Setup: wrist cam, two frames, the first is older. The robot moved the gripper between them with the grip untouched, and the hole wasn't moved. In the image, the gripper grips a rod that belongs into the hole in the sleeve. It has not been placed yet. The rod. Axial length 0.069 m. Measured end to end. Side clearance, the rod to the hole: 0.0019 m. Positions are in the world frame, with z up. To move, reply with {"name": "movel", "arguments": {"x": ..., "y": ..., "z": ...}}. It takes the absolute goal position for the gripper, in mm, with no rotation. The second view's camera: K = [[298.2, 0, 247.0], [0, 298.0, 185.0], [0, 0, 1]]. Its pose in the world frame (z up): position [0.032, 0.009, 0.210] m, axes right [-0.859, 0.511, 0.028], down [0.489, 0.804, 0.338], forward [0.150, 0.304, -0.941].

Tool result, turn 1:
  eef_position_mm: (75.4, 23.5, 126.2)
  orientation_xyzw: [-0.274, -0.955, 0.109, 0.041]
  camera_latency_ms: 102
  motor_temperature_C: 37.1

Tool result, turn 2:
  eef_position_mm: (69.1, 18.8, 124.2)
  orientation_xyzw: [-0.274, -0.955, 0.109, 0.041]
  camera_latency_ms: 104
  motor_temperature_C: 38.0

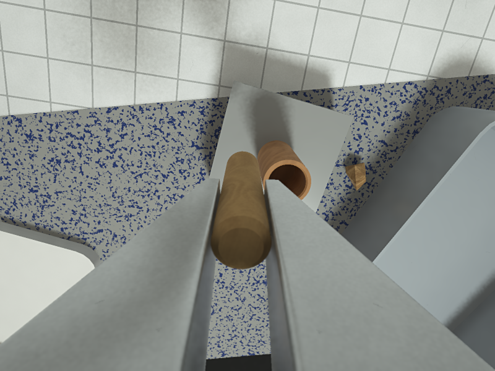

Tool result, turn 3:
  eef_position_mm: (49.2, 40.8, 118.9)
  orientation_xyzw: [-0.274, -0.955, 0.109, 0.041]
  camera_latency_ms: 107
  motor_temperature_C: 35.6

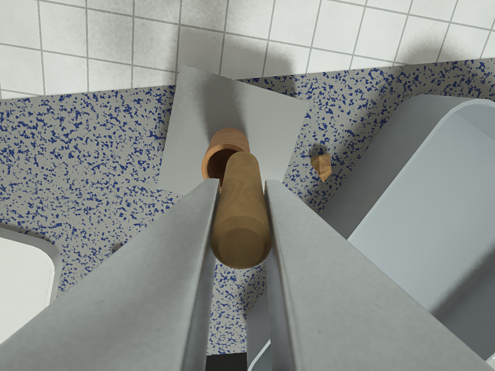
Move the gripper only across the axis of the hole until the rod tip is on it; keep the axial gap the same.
{"name": "movel", "arguments": {"x": 56.1, "y": 38.5, "z": 118.9}}

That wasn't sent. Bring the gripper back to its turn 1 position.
{"name": "movel", "arguments": {"x": 75.4, "y": 23.5, "z": 126.2}}

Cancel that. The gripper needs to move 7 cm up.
{"name": "movel", "arguments": {"x": 49.2, "y": 40.8, "z": 188.9}}

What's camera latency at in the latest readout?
107 ms
